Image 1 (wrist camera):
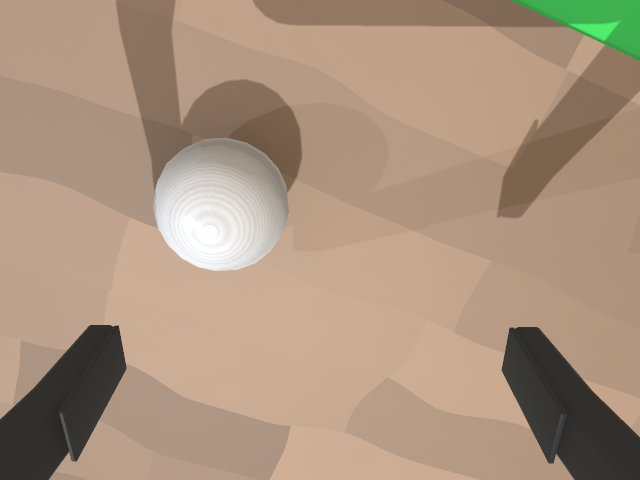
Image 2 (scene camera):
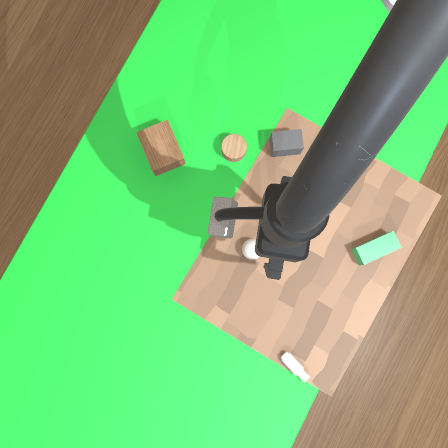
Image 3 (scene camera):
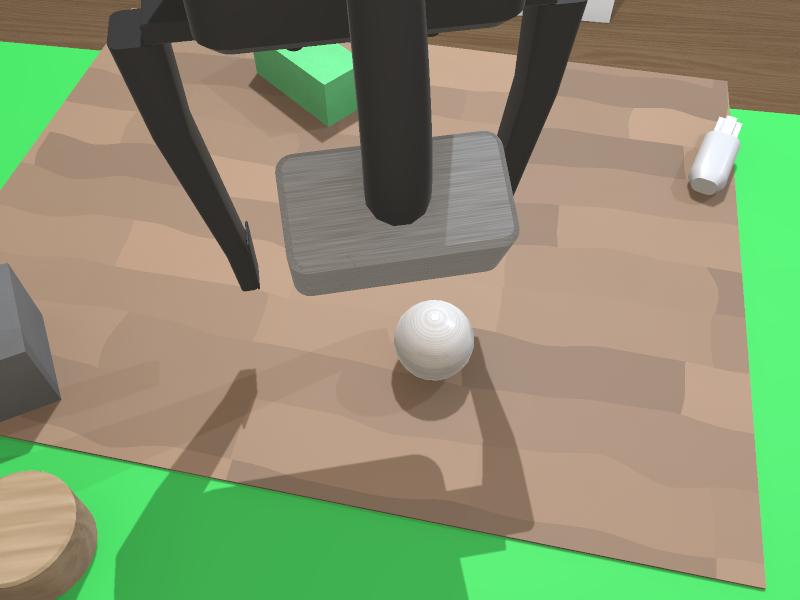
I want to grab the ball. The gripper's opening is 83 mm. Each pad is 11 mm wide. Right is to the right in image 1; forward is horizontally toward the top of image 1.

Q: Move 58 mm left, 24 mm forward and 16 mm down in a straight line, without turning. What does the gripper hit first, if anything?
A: The ball
